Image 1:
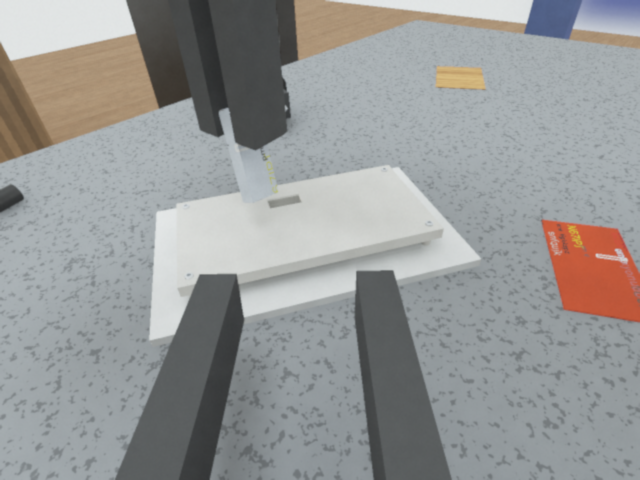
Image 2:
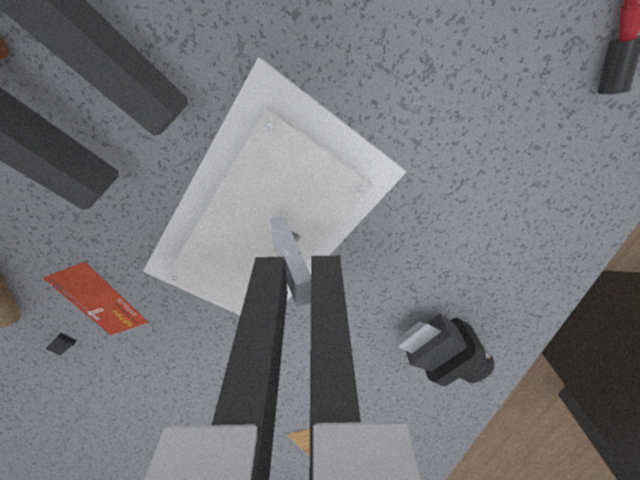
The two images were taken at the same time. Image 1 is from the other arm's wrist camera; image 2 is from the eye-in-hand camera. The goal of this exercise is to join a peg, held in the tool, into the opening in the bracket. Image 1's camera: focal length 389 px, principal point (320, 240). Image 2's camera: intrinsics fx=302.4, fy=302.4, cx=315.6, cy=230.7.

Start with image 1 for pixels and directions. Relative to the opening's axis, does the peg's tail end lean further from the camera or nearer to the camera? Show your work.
If it were straight, the peg would be seen about 57° from end-on
It's seen about 79° from end-on
Its tail end leans 79 - 57 = 22° further from the camera, so its leading end points nearer to the camera
So: further
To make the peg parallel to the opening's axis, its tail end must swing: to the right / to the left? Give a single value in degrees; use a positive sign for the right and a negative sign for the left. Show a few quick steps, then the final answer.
Leading end at (261, 197)
20 mm back along its center line: (251, 159)
If it were straight, that would be at (255, 163)
The difference has a component of 4.2 px to the left
At about 2.06 px/mm, that's 4.2 / 2.06 = 2.0 mm
Its tail end leans asin(2.0 / 20) = 6° that way, so its leading end points to the right
So: 6
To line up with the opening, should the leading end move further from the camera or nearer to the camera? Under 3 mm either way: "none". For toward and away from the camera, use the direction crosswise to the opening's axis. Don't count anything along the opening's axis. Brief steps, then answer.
Image 1: leading end at (261, 197), opening at (284, 200)
Image 2: leading end at (277, 229), opening at (287, 243)
Let g be the gap along the axis, d the offset away from image 1's camera, and s the offset to the right in image 1
s ≈ -12.3 mm
In image 1 it looks 2.8 mm out along the axis: 0.83 g + 0.56 d + 0.02 s = 2.8
In image 2 it looks -6.2 mm across the axis (right is positive): 0.83 d - 0.56 s = -6.2
Solving: g = 14.3 mm, d = -15.8 mm
So: further
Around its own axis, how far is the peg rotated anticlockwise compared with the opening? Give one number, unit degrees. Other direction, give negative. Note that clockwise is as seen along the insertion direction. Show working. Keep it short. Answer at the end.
Across its leading end, its midline runs from (249, 203) to (272, 193)
Matched to the opening, that would run from (245, 201) to (277, 194)
So it's rolled about 37° anticlockwise
So: 37
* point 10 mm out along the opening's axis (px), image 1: (282, 186)
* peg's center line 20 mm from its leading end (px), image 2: (288, 254)
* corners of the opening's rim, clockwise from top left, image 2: (290, 230), (301, 236), (284, 256), (274, 250)
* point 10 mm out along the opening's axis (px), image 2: (286, 253)
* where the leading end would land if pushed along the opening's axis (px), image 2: (279, 216)
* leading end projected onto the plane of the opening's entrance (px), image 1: (264, 219)
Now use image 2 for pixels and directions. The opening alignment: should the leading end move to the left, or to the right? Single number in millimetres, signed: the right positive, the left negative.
6.8
